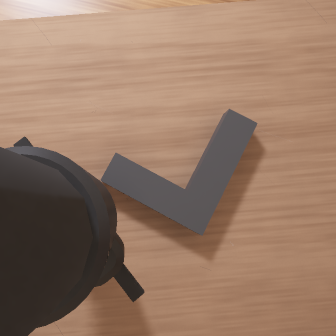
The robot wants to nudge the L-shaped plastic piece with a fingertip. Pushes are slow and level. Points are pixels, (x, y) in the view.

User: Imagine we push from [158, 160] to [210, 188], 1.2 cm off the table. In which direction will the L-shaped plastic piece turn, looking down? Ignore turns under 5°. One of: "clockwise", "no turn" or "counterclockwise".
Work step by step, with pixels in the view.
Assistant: In the view, it goes mostly right.
The center of mass is at [186, 177].
The push's line passes through the center of mass.
Pushing right, through the center of mass, slides it with almost no turn.
Answer: no turn
